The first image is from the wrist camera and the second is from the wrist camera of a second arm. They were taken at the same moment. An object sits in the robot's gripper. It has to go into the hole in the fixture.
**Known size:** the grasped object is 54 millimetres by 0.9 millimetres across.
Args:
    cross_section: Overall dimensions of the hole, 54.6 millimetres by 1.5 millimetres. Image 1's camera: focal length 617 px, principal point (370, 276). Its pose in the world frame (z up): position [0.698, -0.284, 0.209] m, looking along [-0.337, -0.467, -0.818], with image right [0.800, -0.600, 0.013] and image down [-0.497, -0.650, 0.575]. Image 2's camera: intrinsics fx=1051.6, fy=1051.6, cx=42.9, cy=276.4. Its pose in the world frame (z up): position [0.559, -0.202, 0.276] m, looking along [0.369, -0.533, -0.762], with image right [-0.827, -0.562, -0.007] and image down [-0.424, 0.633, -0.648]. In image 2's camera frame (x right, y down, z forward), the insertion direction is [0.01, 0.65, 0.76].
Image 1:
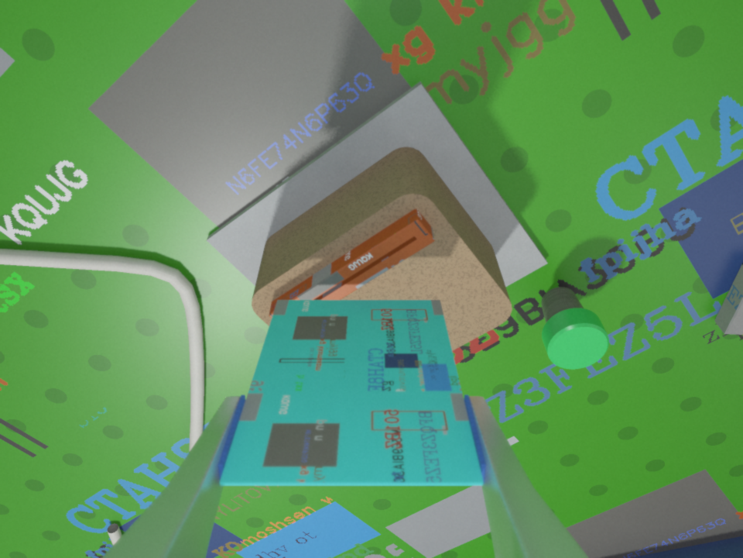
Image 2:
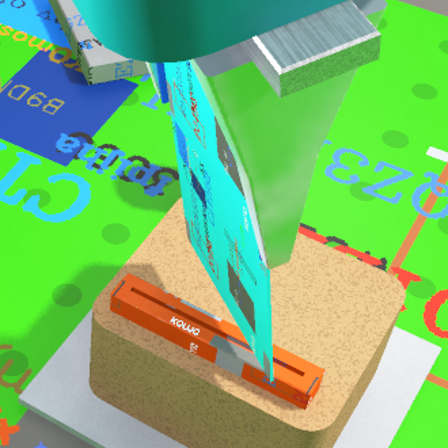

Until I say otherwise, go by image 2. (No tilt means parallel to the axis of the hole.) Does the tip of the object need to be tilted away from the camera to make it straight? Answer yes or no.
no

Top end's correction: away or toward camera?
away

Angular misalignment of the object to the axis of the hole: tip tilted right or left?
Right

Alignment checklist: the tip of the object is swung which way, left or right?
right

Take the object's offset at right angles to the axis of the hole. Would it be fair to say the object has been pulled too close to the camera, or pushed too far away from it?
pushed

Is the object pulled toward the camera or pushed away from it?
pushed

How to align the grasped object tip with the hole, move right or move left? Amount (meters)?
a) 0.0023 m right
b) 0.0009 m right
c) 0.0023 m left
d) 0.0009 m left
c

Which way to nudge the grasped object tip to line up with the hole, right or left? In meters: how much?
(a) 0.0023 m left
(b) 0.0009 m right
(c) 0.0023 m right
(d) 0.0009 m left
a

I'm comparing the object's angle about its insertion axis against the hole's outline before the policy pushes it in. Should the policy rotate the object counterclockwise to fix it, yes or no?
Yes.

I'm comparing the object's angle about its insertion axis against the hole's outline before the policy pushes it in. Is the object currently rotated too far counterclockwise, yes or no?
No.
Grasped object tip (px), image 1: (358, 300)
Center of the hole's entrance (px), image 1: (348, 280)
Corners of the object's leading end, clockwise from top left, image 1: (281, 299), (435, 299), (435, 301), (281, 301)
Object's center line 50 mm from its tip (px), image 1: (355, 385)
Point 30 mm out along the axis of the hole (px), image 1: (346, 339)
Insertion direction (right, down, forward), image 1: [-0.01, -0.58, 0.82]
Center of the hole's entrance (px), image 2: (214, 330)
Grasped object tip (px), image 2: (228, 306)
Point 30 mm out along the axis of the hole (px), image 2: (228, 259)
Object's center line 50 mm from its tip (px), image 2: (217, 191)
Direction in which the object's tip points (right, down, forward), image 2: [0.19, 0.58, 0.80]
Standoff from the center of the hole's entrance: 0.0048 m
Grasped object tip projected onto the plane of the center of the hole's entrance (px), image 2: (226, 316)
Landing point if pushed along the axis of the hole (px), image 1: (358, 292)
